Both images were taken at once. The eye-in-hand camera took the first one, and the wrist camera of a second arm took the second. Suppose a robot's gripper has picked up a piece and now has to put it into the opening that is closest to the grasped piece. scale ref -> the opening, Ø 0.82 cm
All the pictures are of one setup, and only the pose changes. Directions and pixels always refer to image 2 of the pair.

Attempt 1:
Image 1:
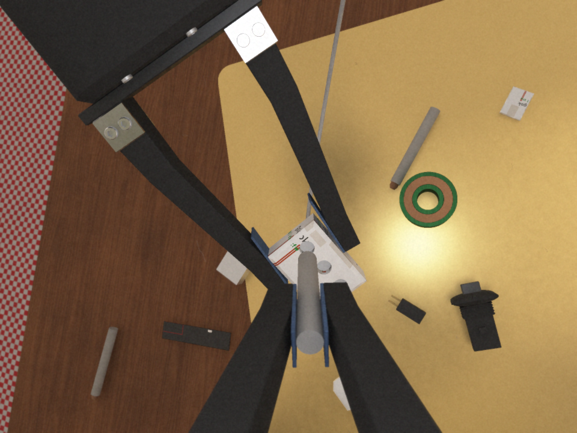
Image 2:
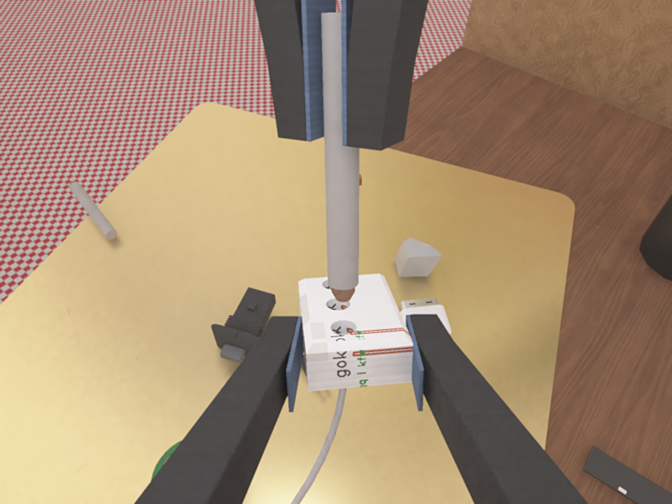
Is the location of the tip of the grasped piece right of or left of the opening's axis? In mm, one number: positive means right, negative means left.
0
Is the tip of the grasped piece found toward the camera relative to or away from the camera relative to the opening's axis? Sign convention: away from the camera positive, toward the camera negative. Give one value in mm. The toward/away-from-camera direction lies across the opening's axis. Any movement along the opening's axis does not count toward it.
0
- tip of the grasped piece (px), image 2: (343, 298)
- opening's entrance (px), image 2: (343, 327)
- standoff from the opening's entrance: 10 mm

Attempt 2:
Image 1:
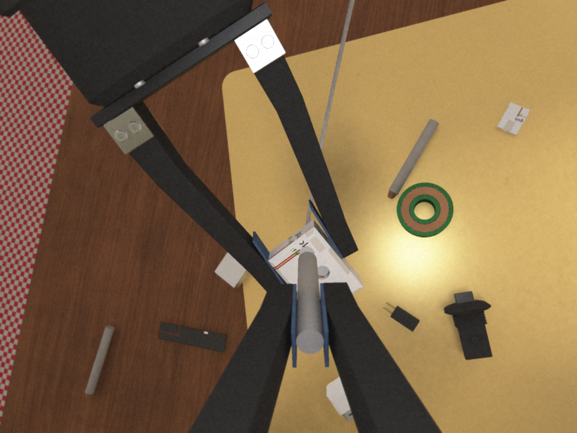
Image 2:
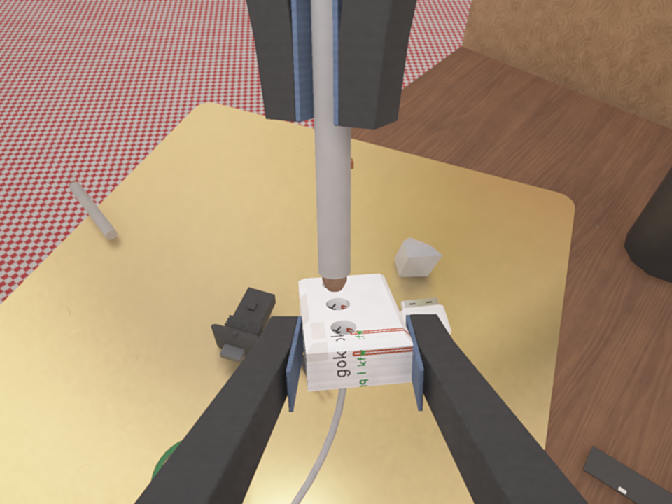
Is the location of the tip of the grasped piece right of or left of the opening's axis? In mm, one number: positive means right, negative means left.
-2
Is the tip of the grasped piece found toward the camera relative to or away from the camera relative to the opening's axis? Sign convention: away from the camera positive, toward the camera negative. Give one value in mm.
-4
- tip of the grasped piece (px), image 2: (334, 288)
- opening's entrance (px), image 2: (343, 327)
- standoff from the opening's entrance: 16 mm

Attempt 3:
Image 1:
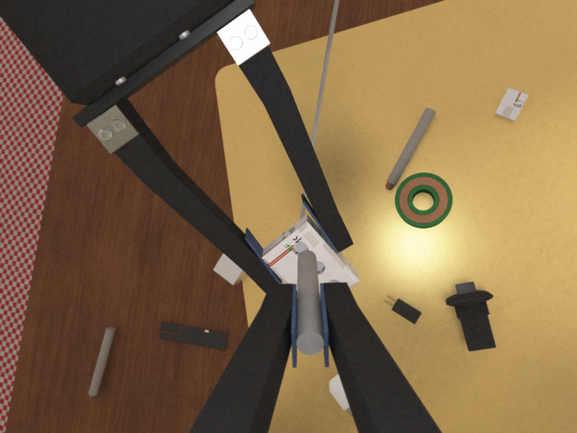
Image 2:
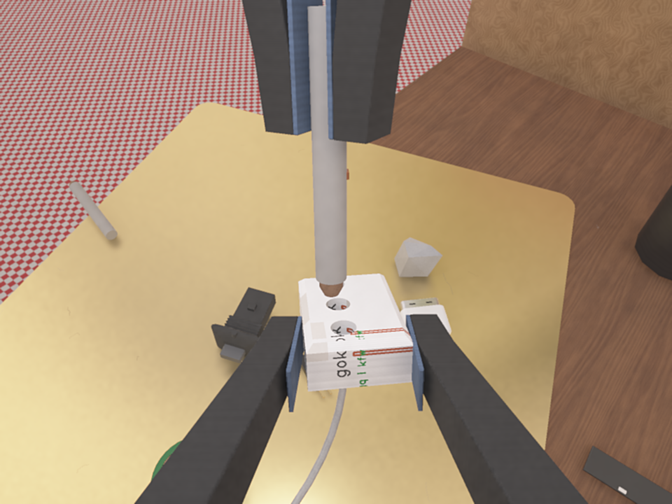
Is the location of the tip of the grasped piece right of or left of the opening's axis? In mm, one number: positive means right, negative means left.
-4
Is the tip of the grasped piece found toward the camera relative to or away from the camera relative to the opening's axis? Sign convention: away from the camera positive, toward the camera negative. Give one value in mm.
1
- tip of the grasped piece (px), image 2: (331, 293)
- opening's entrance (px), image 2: (343, 327)
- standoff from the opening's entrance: 12 mm

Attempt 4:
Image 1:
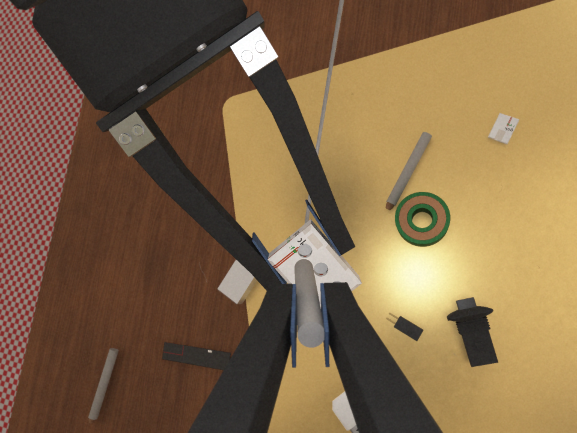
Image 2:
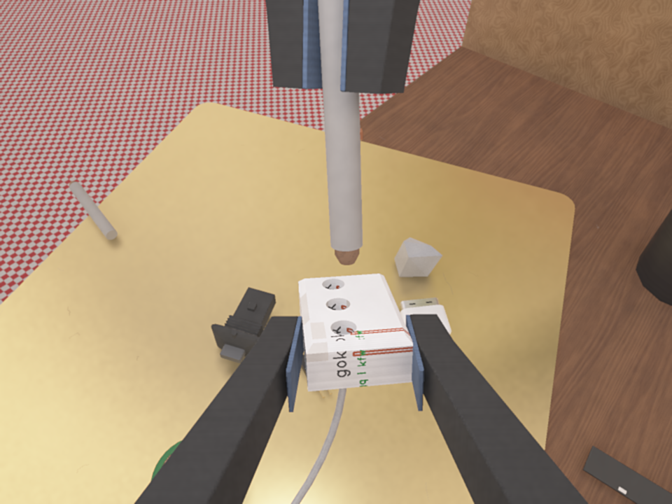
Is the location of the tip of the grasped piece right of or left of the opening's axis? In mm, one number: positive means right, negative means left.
1
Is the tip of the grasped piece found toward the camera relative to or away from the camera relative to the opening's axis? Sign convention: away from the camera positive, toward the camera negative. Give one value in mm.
0
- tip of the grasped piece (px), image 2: (347, 262)
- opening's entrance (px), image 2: (343, 327)
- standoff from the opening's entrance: 22 mm

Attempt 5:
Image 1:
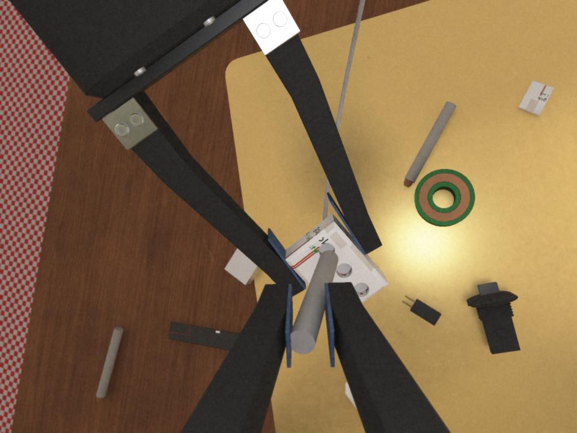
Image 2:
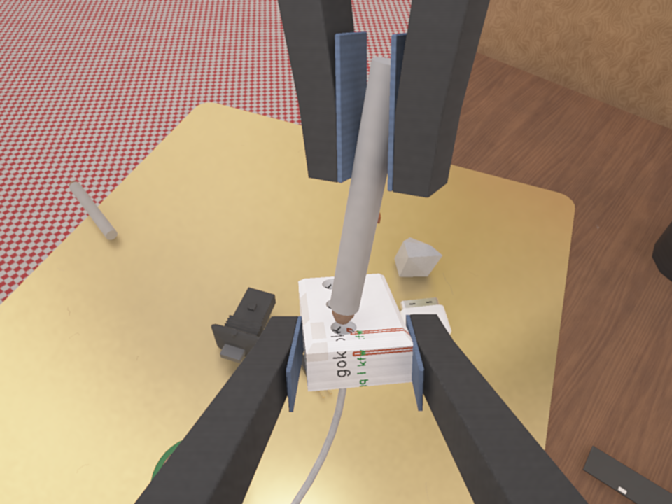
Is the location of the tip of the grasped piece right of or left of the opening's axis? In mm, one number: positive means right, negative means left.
-1
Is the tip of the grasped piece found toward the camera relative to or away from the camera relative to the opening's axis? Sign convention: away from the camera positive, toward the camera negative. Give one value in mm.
2
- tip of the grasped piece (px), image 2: (341, 320)
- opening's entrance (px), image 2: (343, 327)
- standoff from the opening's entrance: 1 mm
